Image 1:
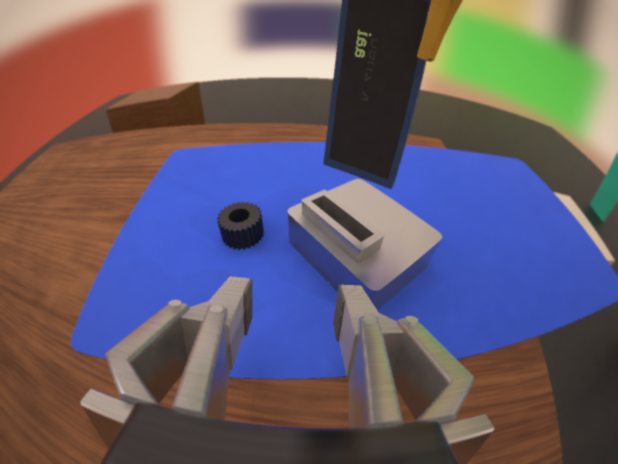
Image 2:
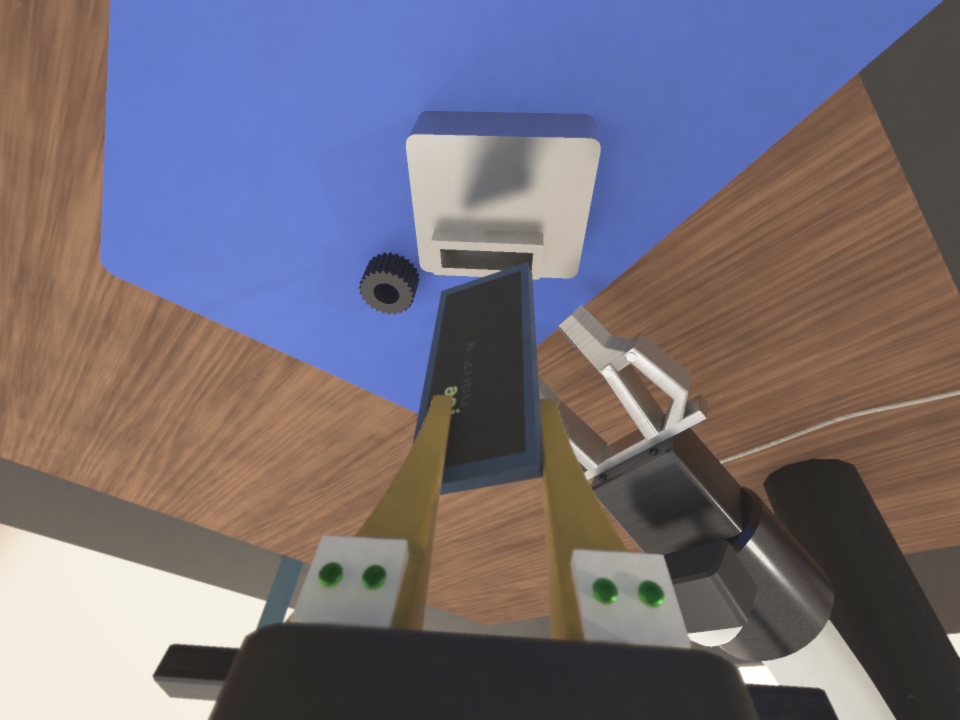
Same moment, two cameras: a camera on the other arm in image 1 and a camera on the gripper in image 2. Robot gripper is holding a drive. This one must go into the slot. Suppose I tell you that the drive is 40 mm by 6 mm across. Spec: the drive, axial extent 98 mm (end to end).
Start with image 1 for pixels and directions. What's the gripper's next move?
Tilt the drive's back end 3° to the left, pivoting on its tip. Turn it 23° clockwise, as seen from its back end. Shift the drive 7 mm to the left and 5 mm nearer to the camera. Then push it straight in.
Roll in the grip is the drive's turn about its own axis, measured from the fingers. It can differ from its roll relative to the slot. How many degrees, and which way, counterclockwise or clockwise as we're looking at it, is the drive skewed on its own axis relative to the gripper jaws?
23 degrees counterclockwise
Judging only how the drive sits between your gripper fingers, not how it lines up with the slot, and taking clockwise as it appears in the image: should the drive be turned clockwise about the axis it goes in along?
Yes
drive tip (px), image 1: [358, 174]
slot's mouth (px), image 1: [340, 216]
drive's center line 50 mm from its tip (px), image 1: [375, 84]
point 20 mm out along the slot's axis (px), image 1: [344, 188]
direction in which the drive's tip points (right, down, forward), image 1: [-0.07, 0.72, 0.69]
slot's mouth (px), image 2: [486, 260]
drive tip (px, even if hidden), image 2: [485, 281]
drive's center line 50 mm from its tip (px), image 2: [480, 362]
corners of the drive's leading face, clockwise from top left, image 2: [442, 290], [526, 262], [530, 272], [447, 299]
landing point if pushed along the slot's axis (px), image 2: [490, 246]
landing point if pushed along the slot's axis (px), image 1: [352, 213]
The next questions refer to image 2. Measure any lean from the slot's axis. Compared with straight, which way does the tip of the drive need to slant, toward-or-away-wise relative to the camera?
Toward the camera
